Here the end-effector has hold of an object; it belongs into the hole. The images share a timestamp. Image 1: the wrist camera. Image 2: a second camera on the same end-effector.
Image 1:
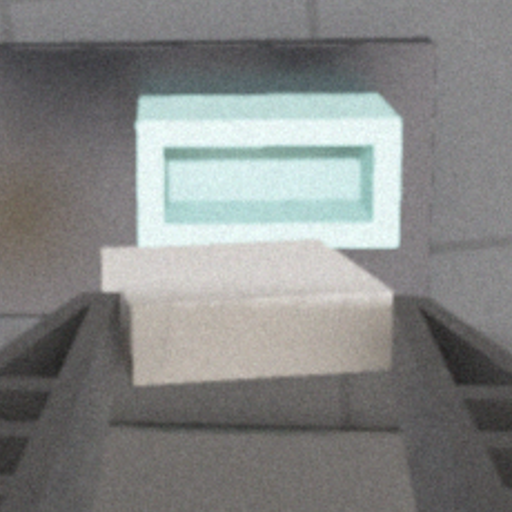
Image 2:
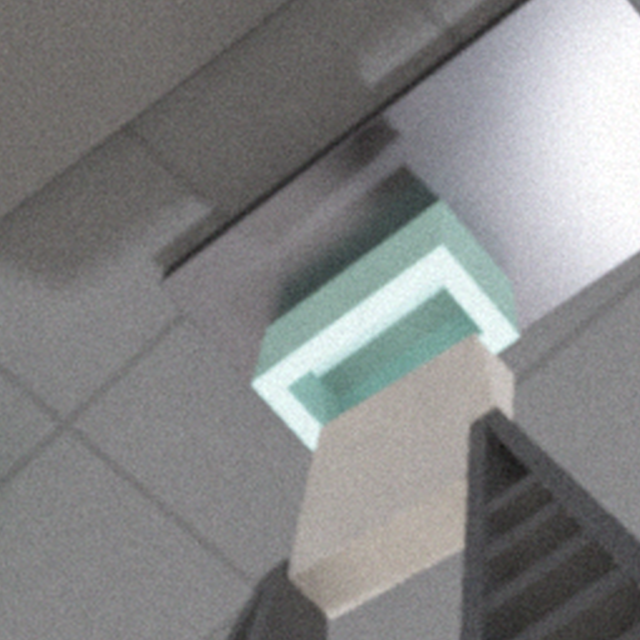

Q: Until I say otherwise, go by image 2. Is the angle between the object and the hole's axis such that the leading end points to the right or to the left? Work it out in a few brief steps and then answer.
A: Leading end at (414, 401)
20 mm back along its center line: (401, 507)
If it were straight, that would be at (411, 483)
The difference has a component of 8.7 px to the left
At about 8.75 px/mm, that's 8.7 / 8.75 = 1.0 mm
Its back end leans asin(1.0 / 20) = 3° that way, so its leading end points to the right
=> right
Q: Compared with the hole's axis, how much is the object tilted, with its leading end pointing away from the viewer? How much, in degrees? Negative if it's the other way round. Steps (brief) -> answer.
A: If it were straight, the object would be seen about 28° from end-on
It's seen about 37° from end-on
Its back end leans 37 - 28 = 9° away from the viewer, so its leading end points toward the viewer
=> -9
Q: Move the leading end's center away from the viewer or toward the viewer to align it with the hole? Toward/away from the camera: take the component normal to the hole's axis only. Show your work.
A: Image 2: leading end at (414, 401), hole at (384, 360)
Image 1: leading end at (211, 275), hole at (268, 185)
Let g be the gap along the axis, d the offset away from image 2's camera, and s the offset to the right in image 2
s ≈ 4.4 mm
In image 2 it looks 4.9 mm out along the axis: 0.44 g + 0.9 d - 0.02 s = 4.9
In image 1 it looks 8.0 mm out along the axis: 0.26 g - 0.49 d - 0.83 s = 8.0
Solving: g = 28.8 mm, d = -8.5 mm
=> away
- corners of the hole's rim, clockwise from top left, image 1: (162, 146), (375, 144), (373, 223), (163, 225)
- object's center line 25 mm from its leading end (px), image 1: (258, 331)
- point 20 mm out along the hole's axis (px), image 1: (281, 224)
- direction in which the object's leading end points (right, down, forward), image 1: [-0.13, -0.10, 0.99]
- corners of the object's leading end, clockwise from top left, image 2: (318, 428), (474, 332), (513, 373), (357, 466)
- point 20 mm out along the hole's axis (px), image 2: (379, 425)
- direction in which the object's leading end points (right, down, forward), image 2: [0.08, -0.49, 0.87]
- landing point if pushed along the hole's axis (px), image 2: (416, 309)
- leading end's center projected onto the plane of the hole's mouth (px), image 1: (203, 210)
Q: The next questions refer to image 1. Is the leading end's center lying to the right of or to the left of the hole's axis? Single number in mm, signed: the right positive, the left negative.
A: -9.5
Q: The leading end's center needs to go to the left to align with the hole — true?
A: no
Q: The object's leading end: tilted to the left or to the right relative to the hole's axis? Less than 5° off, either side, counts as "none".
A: left
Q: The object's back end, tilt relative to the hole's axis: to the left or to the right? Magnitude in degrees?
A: right, 9°
